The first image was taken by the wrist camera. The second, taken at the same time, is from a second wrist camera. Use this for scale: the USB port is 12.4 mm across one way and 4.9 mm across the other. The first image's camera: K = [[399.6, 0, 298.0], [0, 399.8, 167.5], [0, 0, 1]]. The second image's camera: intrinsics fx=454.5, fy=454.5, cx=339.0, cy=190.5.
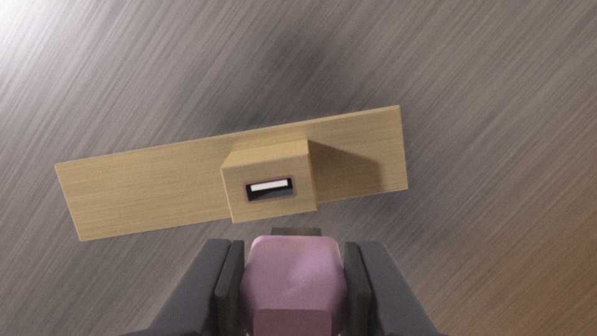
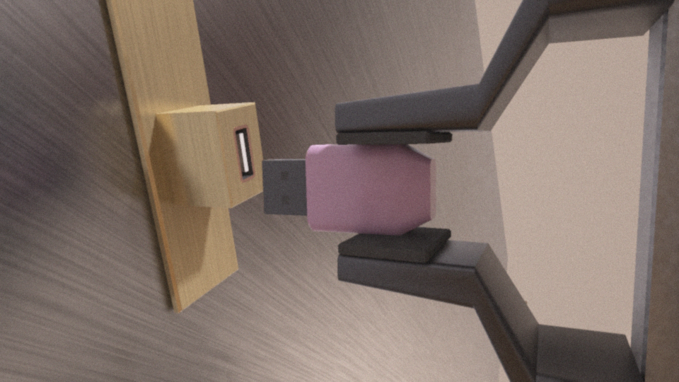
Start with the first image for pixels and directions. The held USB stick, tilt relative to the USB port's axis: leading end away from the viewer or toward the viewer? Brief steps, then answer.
Leading end at (295, 236)
30 mm back along its center line: (293, 303)
If it were straight, that would be at (294, 312)
The difference has a component of 9.2 px toward the viewer
At about 5.17 px/mm, that's 9.2 / 5.17 = 1.8 mm
Its rear end leans asin(1.8 / 30) = 3° that way, so its leading end points away from the viewer
Answer: away
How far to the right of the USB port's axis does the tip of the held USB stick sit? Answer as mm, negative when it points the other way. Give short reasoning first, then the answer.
Leading end at (295, 236), USB port at (269, 189)
Gap along the axis ≈ 11.6 mm
Pushed straight in, it lands at (296, 217)
Its miss has a component of 29.3 px to the right
Scale that way ≈ 3.75 px/mm
Offset = 29.3 / 3.75 = 7.8 mm
Answer: 7.8
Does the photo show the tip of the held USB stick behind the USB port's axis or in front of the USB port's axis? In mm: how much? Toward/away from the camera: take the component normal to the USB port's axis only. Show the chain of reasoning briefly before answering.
The first image: leading end at (295, 236), USB port at (269, 189)
The second image: leading end at (267, 186), USB port at (244, 153)
Let g be the gap along the axis, d the offset away from the first image's camera, and s the offset to the right in the first image
s ≈ 7.8 mm
In the first image it looks 9.6 mm out along the axis: 0.33 g + 0.94 d - 0.11 s = 9.6
In the second image it looks 4.9 mm out along the axis: 0.8 g - 0.59 d - 0.03 s = 4.9
Solving: g = 11.6 mm, d = 7.0 mm
Answer: 7.0 mm behind
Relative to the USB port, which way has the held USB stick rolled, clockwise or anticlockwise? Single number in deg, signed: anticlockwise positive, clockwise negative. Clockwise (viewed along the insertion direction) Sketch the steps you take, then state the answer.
Across its leading end, its midline runs from (271, 235) to (320, 236)
Matched to the USB port, that would run from (271, 239) to (320, 232)
So it's rolled about 11° clockwise
Answer: -11
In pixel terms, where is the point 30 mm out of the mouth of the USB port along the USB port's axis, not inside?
(258, 239)
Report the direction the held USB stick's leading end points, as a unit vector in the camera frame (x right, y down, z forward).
[0.01, -0.21, 0.98]
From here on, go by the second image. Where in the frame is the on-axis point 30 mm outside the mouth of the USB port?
(355, 153)
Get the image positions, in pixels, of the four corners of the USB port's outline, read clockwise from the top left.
(234, 130), (246, 127), (253, 175), (242, 180)
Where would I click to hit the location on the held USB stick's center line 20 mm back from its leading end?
(350, 187)
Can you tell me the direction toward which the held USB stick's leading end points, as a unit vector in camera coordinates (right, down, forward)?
[-0.93, -0.02, 0.36]
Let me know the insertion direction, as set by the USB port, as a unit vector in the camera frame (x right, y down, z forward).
[-0.91, -0.03, 0.42]
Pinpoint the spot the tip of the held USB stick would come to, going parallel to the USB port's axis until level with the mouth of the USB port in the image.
(225, 185)
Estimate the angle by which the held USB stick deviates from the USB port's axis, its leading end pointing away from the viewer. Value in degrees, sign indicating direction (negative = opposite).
-3
